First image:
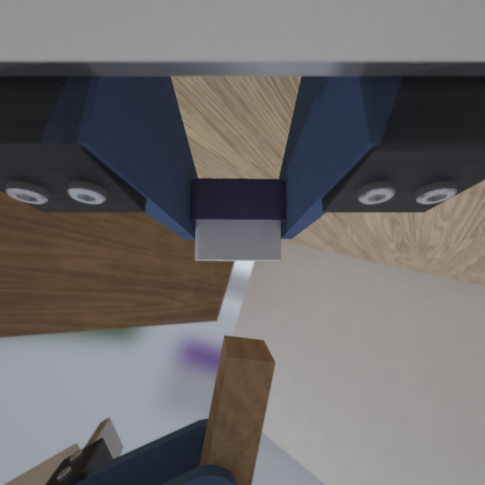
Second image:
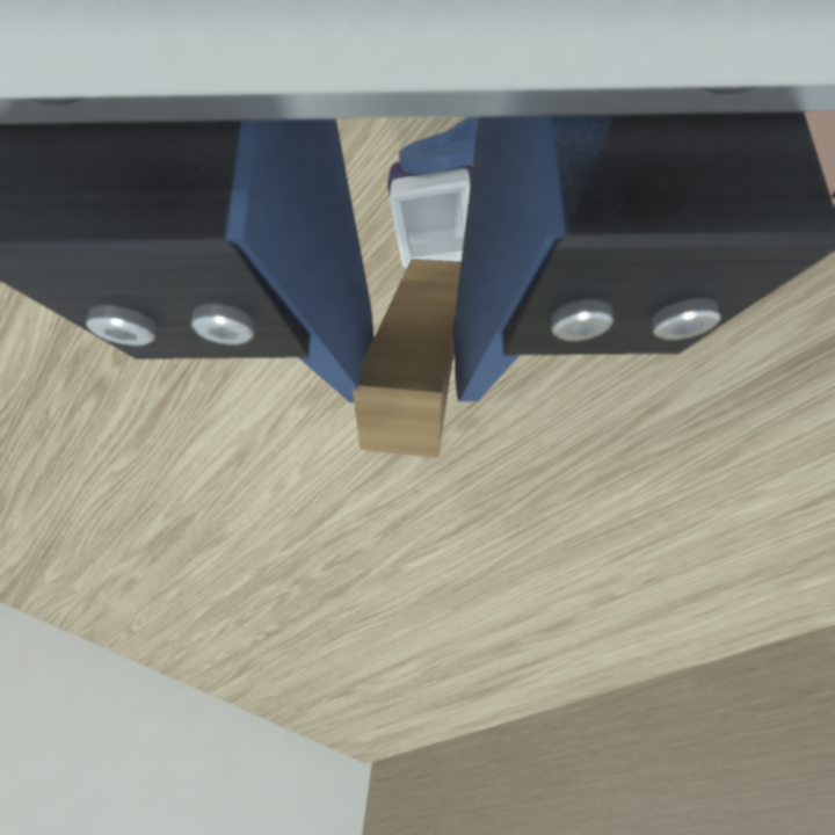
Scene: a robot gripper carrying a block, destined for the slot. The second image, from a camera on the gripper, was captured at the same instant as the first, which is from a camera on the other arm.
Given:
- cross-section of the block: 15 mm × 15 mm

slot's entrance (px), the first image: [238, 260]
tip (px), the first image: [247, 347]
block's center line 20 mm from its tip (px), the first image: [236, 405]
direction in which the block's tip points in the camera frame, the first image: [0.19, -0.98, -0.02]
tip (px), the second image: [436, 285]
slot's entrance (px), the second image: [433, 229]
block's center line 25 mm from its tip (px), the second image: [425, 324]
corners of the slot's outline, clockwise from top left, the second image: [399, 203], [460, 193], [465, 252], [410, 260]
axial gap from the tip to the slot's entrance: 29.1 mm
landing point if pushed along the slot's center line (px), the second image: [435, 238]
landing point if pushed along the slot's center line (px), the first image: [248, 260]
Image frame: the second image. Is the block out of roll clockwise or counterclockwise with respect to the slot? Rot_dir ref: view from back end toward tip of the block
clockwise
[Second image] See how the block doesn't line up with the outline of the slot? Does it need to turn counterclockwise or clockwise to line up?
counterclockwise
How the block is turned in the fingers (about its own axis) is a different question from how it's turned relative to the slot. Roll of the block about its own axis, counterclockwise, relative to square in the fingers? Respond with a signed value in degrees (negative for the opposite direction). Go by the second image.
-1
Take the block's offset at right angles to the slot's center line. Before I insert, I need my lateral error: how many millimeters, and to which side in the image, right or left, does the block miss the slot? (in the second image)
0.7 mm, right
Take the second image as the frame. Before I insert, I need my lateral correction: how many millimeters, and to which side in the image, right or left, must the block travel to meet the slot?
0.7 mm, left
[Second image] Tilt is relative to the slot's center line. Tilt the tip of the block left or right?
Left
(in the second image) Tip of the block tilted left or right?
Right
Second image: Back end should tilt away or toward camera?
away
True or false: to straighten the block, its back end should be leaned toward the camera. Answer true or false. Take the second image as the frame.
false
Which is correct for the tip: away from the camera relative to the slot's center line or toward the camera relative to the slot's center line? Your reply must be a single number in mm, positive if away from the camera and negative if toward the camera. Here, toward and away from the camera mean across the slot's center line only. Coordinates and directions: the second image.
+3.3
